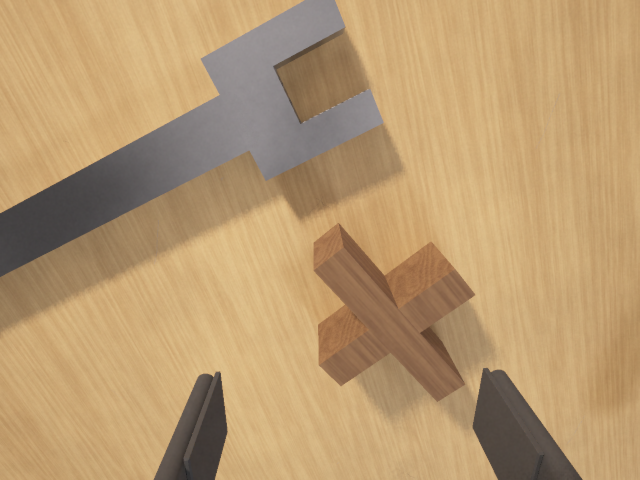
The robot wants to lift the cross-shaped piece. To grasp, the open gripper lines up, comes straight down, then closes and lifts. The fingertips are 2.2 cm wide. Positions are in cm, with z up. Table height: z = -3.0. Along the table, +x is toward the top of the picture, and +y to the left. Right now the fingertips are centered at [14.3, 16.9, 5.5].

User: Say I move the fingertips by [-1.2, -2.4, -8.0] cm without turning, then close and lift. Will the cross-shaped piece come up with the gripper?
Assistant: Yes.

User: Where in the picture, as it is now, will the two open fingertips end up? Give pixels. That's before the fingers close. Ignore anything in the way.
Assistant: [310, 301] and [455, 299]

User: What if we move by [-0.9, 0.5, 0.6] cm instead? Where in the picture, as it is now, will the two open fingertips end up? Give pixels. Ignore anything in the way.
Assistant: [203, 441] and [461, 437]

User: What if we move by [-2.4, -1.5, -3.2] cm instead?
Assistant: [286, 387] and [471, 384]

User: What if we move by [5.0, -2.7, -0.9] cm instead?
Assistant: [315, 230] and [589, 227]

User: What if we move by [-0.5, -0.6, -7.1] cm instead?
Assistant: [272, 297] and [426, 295]

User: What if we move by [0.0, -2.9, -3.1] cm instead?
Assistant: [322, 337] and [519, 334]

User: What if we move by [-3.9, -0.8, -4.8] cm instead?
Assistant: [273, 389] and [436, 386]

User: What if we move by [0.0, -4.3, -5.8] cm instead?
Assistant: [353, 300] and [518, 298]
